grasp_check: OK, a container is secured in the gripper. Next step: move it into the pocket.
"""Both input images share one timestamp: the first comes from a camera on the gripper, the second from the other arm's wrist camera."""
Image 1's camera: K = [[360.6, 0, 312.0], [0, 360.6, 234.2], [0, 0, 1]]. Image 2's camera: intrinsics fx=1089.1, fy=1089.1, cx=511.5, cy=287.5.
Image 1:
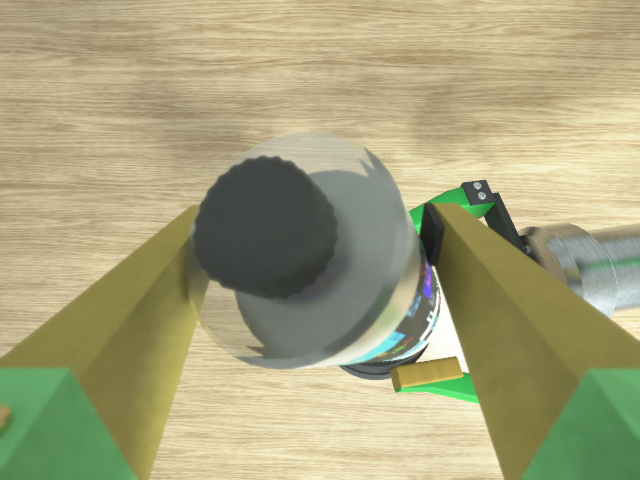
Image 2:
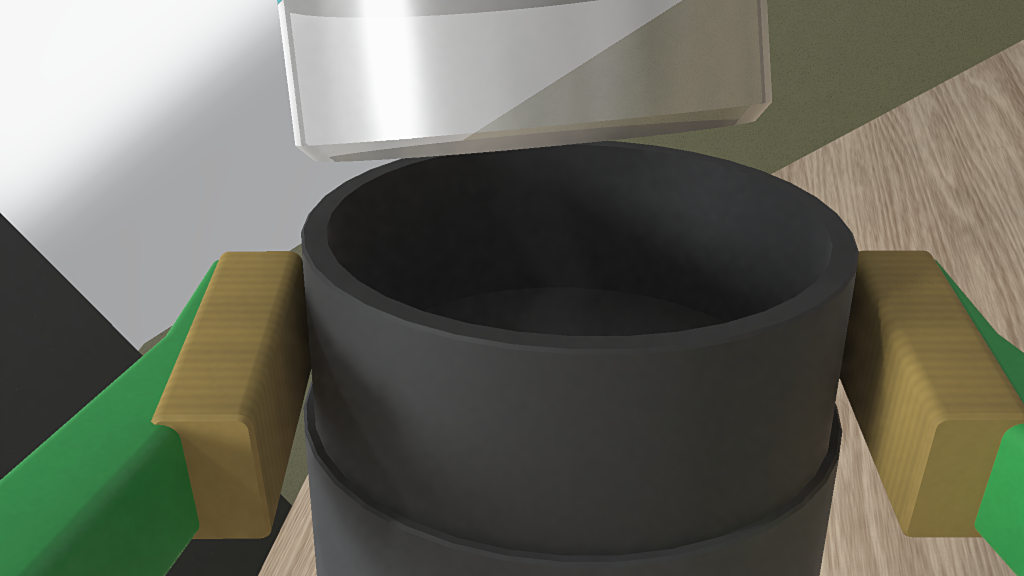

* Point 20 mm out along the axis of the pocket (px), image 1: (374, 288)
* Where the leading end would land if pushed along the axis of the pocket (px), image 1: (384, 308)
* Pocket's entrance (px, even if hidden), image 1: (373, 300)
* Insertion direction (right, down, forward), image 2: [-0.01, 0.90, 0.43]
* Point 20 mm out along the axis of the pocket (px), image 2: (582, 68)
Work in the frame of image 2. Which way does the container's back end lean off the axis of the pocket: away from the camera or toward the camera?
Away
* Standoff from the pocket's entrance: 12 mm
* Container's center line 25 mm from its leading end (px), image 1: (374, 295)
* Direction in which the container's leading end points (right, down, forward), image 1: [0.38, 0.29, 0.88]
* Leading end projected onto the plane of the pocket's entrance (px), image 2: (531, 233)
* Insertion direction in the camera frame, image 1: [0.13, 0.45, 0.88]
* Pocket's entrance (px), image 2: (576, 220)
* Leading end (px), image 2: (533, 139)
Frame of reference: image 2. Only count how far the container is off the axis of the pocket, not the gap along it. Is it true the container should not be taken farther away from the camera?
No
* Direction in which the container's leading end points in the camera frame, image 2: [0.09, 0.98, 0.16]
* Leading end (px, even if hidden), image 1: (385, 302)
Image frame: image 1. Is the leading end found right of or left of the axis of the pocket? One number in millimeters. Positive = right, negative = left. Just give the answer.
6
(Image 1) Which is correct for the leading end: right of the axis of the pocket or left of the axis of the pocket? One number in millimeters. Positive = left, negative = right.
-6
